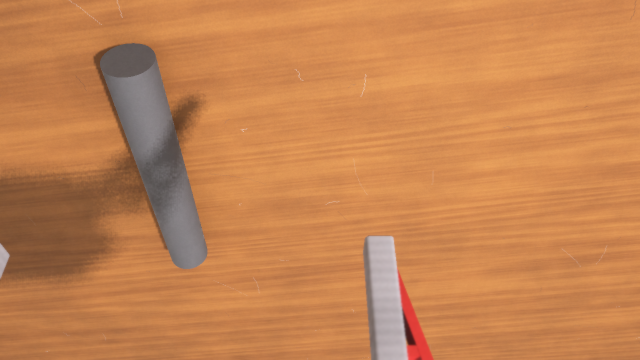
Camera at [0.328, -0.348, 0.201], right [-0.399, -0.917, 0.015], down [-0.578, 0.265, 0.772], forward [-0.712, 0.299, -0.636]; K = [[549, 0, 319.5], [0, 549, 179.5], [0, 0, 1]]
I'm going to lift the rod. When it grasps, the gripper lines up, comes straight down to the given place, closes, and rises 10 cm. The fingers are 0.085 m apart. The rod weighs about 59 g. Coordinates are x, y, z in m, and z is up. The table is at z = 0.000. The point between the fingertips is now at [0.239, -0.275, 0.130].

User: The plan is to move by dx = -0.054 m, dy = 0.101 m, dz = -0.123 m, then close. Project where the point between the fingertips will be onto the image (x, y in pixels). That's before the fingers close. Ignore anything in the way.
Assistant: [112, 137]

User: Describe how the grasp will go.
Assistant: It's held firmly, and lifts cleanly.

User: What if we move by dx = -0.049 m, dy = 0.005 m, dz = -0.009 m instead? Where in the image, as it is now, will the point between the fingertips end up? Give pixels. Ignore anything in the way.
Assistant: [264, 300]

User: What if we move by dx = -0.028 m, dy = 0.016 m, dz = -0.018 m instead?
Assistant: [200, 253]
